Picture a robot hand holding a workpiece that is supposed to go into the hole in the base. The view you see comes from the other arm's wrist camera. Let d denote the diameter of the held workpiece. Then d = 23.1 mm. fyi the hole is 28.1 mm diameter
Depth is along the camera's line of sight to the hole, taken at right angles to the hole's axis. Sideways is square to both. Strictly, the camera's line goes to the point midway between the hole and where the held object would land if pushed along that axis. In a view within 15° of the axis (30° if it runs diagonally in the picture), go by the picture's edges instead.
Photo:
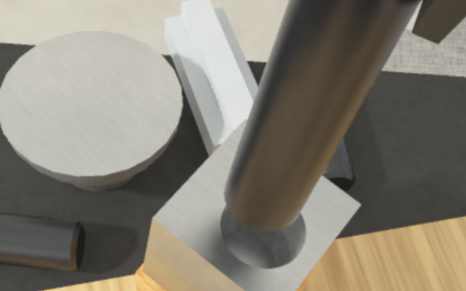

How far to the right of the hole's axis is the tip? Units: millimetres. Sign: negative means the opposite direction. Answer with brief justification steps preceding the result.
Tip at (261, 200), hole at (263, 227)
Gap along the axis ≈ 17.9 mm
Pushed straight in, it lands at (247, 225)
Its miss has a component of 14.9 px to the left
Scale that way ≈ 3.15 px/mm
Offset = 14.9 / 3.15 = 4.7 mm
Final answer: -4.7
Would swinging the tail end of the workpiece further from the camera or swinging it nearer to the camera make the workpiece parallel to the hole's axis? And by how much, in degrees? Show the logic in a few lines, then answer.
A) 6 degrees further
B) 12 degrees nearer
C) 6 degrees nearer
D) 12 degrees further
Tip at (261, 200)
50 mm back along its center line: (317, 77)
If it were straight, that would be at (316, 98)
The difference has a component of 20.3 px further from the camera
At about 3.65 px/mm, that's 20.3 / 3.65 = 5.6 mm
Its tail end leans asin(5.6 / 50) = 6° that way, so its tip points nearer to the camera
Final answer: C
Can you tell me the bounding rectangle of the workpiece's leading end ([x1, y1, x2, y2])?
[229, 173, 293, 228]
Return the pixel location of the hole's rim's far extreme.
(282, 194)
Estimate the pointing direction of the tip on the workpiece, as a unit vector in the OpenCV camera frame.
[-0.15, 0.46, 0.87]
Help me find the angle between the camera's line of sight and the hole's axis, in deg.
28 degrees
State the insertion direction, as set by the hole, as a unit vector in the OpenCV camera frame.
[-0.14, 0.36, 0.92]
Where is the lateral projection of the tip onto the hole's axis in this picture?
(278, 203)
